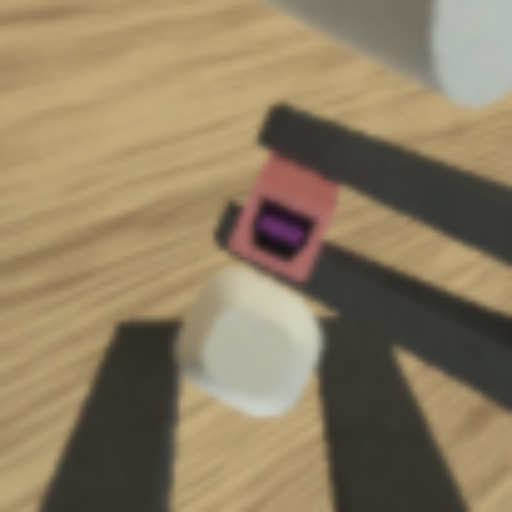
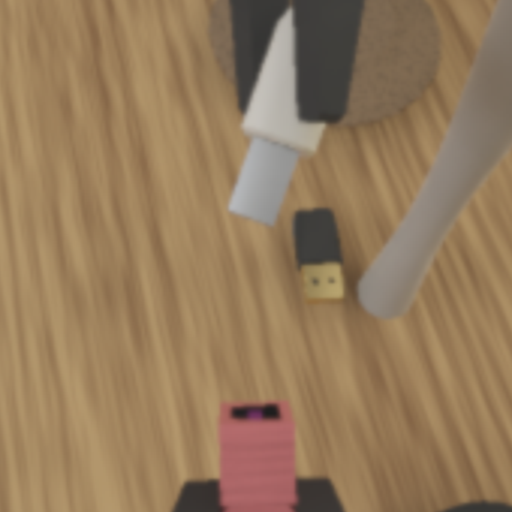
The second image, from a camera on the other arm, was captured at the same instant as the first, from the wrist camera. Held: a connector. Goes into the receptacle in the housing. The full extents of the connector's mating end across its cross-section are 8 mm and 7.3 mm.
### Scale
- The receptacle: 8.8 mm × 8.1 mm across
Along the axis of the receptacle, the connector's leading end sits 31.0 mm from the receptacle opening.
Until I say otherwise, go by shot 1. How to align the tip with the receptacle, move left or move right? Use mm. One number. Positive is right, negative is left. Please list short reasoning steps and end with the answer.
Tip at (247, 319), receptacle at (280, 231)
Gap along the axis ≈ 31.0 mm
Pushed straight in, it lands at (279, 231)
Its miss has a component of 0.1 px left
Scale that way ≈ 6.83 px/mm
Offset = 0.1 / 6.83 = 0.0 mm
Answer: 0.0
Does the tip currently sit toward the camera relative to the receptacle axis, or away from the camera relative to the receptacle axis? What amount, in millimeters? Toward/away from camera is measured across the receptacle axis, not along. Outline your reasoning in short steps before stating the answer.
Shot 1: tip at (247, 319), receptacle at (280, 231)
Shot 2: tip at (250, 219), receptacle at (255, 412)
Let g be the gap along the axis, d the offset away from shot 1's camera, and s the offset to the right in shot 1
s ≈ 0.0 mm
In shot 1 it looks 11.2 mm out along the axis: 0.36 g + 0.93 d = 11.2
In shot 2 it looks 29.7 mm out along the axis: 0.96 g - 0.02 d - 0.29 s = 29.7
Solving: g = 30.9 mm, d = 0.1 mm
Answer: Away, 0.1 mm
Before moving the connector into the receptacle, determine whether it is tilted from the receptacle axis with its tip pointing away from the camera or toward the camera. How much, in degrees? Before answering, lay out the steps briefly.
If it were straight, the connector would be seen about 26° from end-on
It's seen about 5° from end-on
Its back end leans 26 - 5 = 21° toward the camera, so its tip points away from the camera
Answer: Away, 21°
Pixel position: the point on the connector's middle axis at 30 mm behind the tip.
(248, 346)
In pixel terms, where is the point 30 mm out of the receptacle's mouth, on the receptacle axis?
(249, 316)
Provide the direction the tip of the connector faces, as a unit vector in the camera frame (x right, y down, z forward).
[0.04, 0.16, 0.99]
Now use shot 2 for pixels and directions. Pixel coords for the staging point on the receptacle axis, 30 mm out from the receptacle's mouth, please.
(250, 225)
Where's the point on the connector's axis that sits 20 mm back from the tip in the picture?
(295, 94)
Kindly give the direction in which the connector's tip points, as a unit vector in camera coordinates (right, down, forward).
[-0.34, 0.93, 0.13]
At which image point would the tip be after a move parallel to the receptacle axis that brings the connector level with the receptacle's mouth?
(255, 412)
